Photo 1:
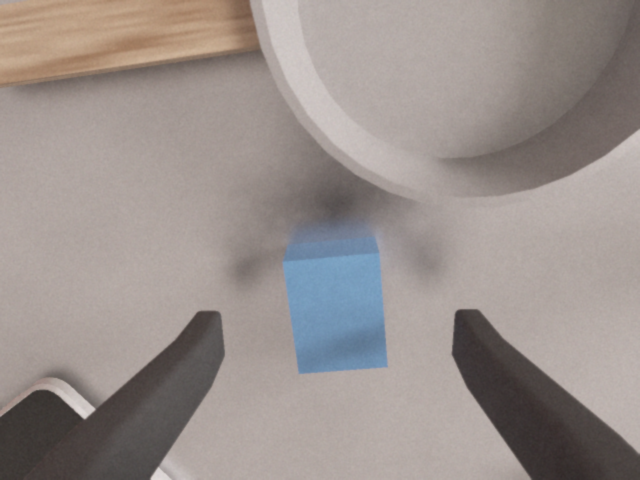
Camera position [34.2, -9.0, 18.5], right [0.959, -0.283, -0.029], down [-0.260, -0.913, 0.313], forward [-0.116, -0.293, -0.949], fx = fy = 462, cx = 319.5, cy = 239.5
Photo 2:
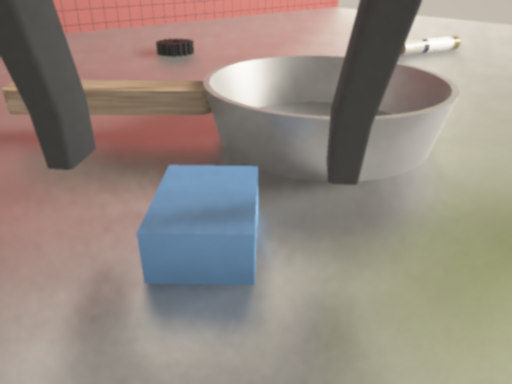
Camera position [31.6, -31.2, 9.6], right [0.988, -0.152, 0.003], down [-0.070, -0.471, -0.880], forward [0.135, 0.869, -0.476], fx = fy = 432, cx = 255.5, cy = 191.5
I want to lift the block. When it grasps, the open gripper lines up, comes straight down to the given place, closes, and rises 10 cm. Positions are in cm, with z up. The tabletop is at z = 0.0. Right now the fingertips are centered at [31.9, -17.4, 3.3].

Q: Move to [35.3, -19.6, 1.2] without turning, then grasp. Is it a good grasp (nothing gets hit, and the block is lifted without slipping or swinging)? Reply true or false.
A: false

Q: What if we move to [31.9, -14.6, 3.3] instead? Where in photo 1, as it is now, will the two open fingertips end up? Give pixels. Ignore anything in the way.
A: [196, 267] and [437, 265]

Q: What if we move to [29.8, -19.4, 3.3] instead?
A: [189, 391] and [408, 391]

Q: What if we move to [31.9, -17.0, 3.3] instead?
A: [219, 325] and [450, 324]
